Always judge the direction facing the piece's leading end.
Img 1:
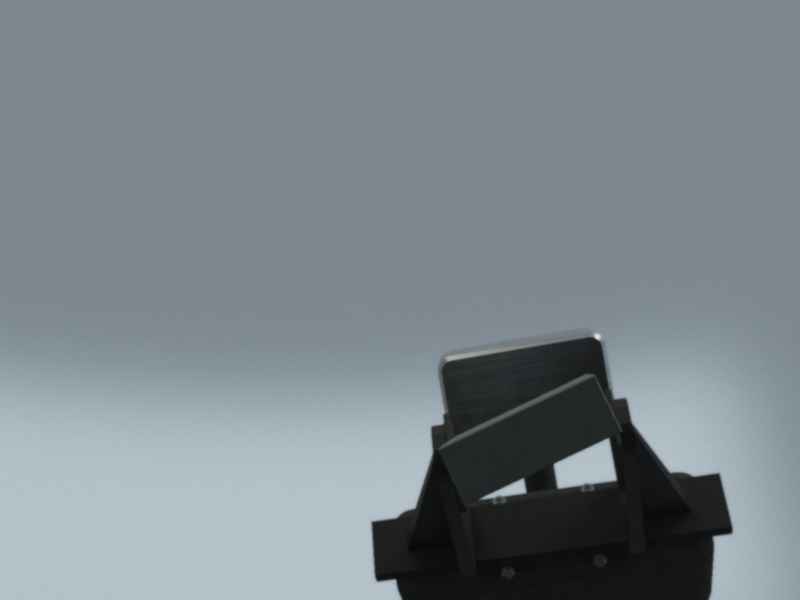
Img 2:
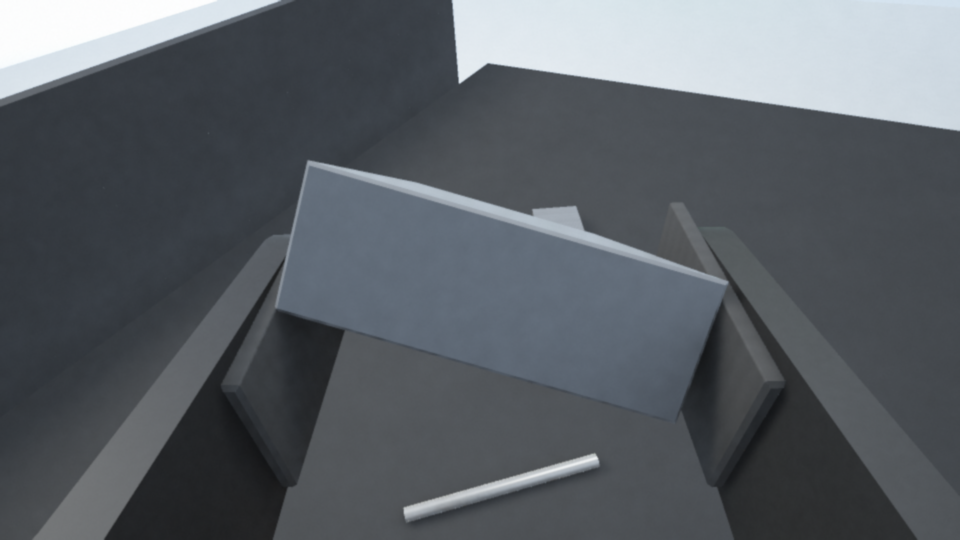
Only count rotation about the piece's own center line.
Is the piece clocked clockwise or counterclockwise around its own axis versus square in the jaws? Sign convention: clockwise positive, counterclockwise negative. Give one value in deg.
-17

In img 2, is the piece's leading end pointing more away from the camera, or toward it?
away
